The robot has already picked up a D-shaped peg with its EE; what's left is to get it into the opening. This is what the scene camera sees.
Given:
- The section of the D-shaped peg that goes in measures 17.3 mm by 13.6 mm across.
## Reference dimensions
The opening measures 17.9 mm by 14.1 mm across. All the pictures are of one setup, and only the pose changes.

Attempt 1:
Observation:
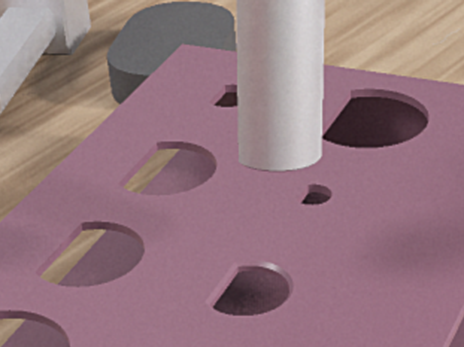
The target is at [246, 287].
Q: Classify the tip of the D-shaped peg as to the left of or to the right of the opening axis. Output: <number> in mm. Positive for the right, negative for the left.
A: 7.7
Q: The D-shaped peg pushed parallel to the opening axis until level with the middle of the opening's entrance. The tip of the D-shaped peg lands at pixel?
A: [282, 268]

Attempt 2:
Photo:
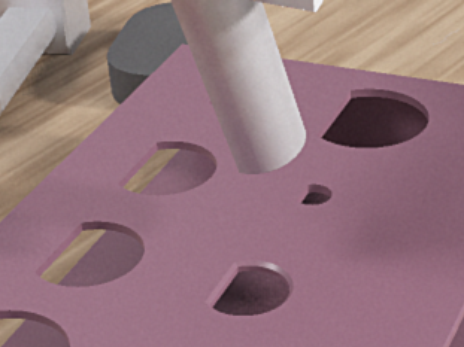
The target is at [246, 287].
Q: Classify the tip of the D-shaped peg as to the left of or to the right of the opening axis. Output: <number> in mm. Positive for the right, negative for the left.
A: 5.5
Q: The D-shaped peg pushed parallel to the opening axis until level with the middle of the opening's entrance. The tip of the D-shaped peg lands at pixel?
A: [270, 250]

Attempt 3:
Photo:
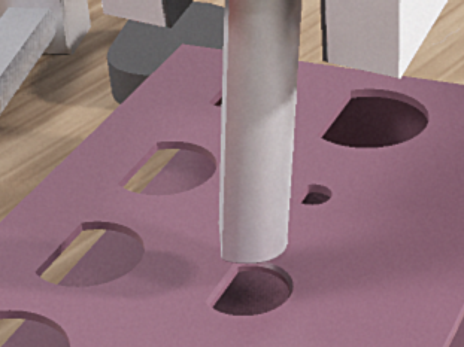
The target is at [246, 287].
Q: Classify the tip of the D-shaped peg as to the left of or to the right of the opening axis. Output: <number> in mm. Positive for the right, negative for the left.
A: 0.2
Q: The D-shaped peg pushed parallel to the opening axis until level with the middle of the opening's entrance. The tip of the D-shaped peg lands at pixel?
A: [246, 281]

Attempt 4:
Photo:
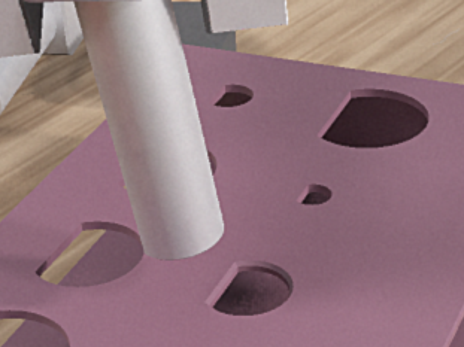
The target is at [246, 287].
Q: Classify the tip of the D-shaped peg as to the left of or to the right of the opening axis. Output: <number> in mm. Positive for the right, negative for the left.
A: -12.2
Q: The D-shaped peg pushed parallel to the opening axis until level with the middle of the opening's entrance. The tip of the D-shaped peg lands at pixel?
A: [187, 292]

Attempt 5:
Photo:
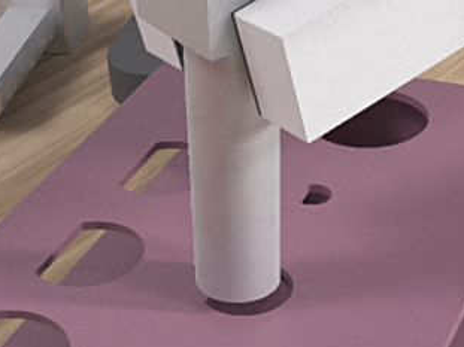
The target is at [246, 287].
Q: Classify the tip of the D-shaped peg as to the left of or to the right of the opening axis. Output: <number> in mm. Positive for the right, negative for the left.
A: -1.6
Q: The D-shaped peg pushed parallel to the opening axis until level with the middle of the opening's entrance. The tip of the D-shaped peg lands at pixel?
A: [238, 290]
